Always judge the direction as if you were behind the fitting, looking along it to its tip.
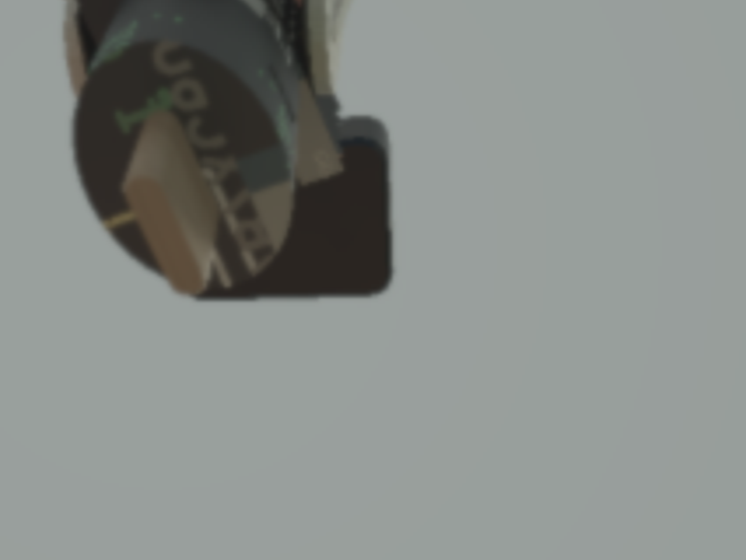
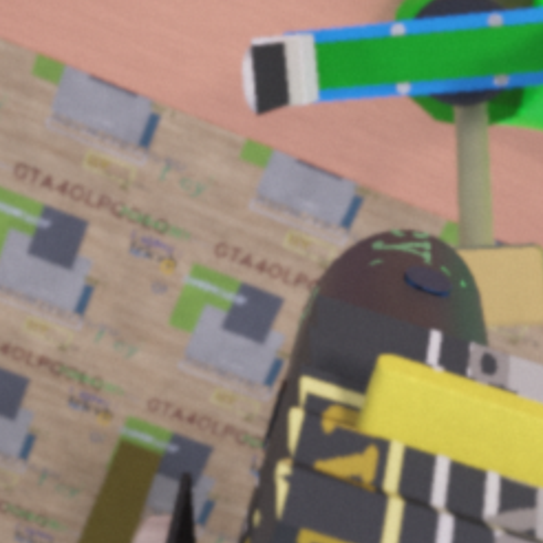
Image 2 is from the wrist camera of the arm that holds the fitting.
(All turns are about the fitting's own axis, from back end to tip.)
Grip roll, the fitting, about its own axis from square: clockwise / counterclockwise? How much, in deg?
clockwise, 17 degrees
